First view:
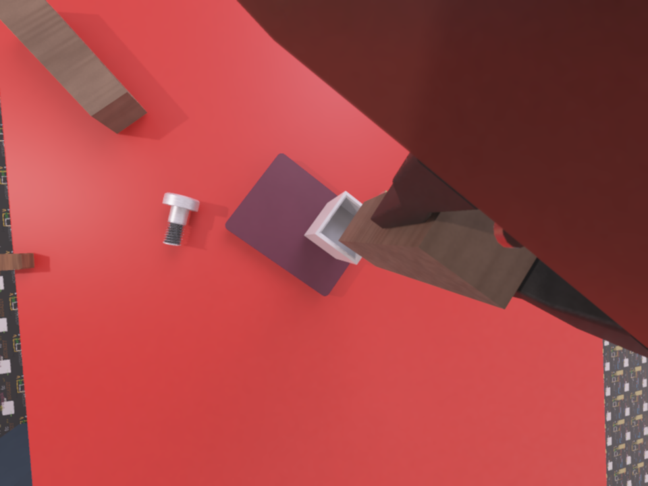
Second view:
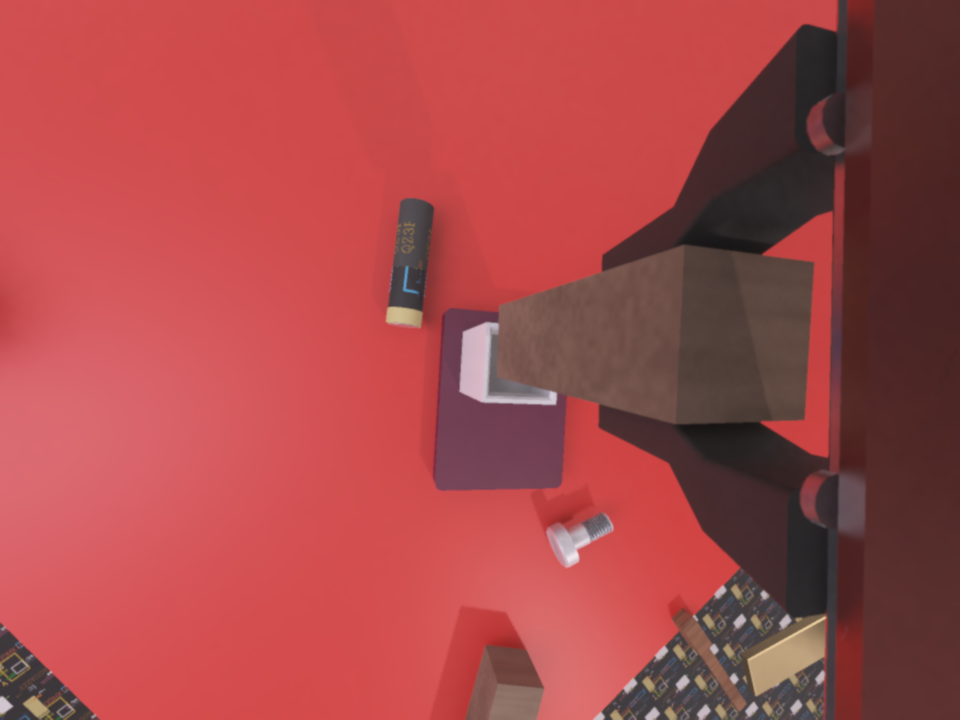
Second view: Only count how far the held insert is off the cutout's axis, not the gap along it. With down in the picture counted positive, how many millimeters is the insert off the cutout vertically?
-8.5 mm

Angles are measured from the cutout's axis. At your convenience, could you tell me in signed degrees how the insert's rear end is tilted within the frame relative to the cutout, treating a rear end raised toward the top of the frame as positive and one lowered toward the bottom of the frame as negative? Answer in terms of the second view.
-2°

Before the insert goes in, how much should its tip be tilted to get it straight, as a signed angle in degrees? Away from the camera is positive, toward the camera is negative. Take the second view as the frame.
+2°

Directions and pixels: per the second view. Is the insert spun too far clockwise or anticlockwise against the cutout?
anticlockwise
